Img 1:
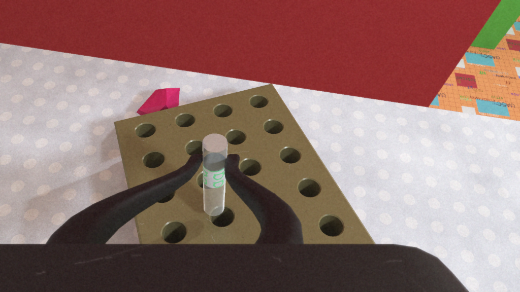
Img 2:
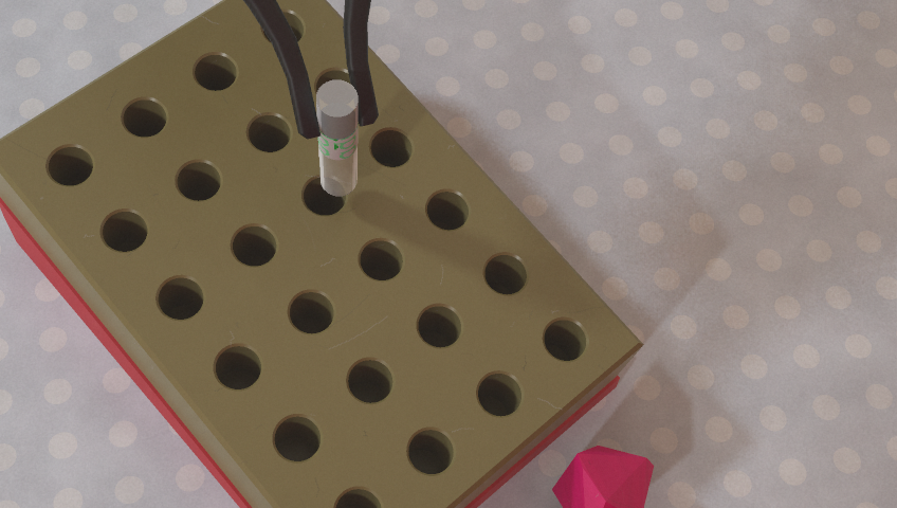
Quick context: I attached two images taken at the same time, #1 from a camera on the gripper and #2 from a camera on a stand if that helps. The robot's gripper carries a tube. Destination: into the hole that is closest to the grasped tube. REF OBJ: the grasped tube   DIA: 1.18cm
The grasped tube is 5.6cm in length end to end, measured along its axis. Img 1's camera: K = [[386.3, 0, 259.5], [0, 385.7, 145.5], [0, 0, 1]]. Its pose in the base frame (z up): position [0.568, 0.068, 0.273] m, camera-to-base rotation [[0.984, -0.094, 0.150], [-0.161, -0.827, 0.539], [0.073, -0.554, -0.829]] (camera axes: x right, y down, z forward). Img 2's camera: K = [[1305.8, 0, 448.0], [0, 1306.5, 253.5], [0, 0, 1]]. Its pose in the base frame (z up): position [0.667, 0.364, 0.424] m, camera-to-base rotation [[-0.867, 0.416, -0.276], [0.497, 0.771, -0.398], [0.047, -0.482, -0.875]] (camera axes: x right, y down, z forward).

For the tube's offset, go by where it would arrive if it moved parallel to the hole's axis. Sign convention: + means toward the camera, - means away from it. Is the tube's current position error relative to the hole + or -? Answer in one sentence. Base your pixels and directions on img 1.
The error is -.
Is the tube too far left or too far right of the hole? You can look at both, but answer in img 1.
left
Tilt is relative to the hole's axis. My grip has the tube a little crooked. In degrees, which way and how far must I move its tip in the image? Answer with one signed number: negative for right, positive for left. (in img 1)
-4°
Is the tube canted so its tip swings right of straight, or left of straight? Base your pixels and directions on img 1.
Left
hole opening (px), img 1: (222, 215)
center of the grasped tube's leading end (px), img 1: (213, 208)
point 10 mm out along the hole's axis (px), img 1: (221, 206)
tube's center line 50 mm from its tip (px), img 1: (214, 151)
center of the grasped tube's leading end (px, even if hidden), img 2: (338, 180)
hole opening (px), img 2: (324, 195)
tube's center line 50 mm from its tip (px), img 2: (337, 108)
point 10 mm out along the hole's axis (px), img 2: (326, 181)
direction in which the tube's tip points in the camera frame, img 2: [-0.07, 0.36, 0.93]
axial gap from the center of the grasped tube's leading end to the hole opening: 8.5 mm
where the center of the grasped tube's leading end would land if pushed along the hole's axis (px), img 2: (337, 192)
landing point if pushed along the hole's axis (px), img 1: (214, 215)
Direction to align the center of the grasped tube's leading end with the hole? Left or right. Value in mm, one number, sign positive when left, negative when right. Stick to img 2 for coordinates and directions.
3.8
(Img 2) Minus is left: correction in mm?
-3.8 mm
